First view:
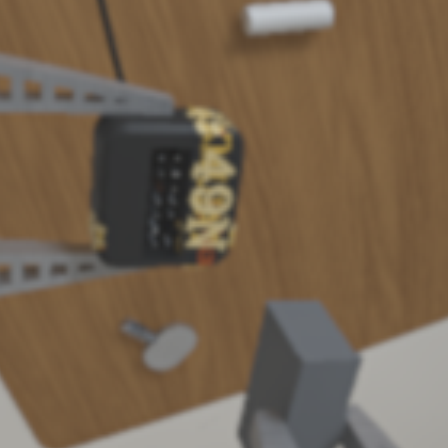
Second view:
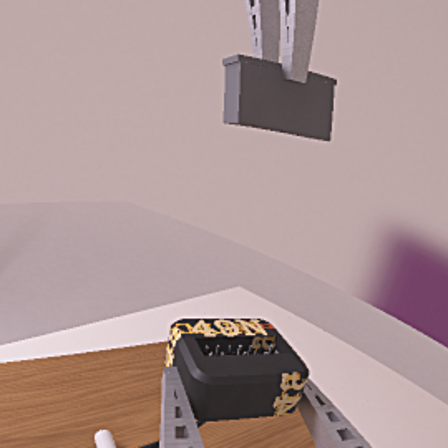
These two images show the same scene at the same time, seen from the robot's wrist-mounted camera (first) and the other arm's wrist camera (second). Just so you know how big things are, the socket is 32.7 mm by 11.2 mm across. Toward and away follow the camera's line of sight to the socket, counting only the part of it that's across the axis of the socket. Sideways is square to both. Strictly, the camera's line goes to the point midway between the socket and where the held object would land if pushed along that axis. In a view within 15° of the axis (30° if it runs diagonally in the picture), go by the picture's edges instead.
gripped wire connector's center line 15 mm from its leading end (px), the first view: [301, 419]

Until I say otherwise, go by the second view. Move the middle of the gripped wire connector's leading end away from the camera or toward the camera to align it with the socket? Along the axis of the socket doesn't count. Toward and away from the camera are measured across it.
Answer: toward

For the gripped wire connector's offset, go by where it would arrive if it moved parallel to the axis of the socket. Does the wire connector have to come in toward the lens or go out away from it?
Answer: in
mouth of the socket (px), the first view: [167, 205]
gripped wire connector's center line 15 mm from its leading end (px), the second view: [281, 83]
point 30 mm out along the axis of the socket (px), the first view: [196, 259]
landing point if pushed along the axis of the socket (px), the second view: [244, 335]
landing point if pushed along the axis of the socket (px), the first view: [189, 215]
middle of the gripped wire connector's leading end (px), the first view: [275, 369]
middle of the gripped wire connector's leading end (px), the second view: [278, 131]
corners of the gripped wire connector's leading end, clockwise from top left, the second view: [222, 123], [237, 123], [330, 142], [311, 138]
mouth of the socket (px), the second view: [243, 345]
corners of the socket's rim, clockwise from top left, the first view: [151, 147], [193, 148], [180, 258], [141, 258]

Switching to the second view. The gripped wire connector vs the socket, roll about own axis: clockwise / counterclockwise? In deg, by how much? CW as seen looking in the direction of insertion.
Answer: 0.0 deg

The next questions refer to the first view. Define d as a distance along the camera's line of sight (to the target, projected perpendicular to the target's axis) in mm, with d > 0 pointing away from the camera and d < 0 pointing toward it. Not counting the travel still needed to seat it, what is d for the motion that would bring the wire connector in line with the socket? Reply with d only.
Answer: -6.2

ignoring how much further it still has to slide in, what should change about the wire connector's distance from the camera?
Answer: make it closer
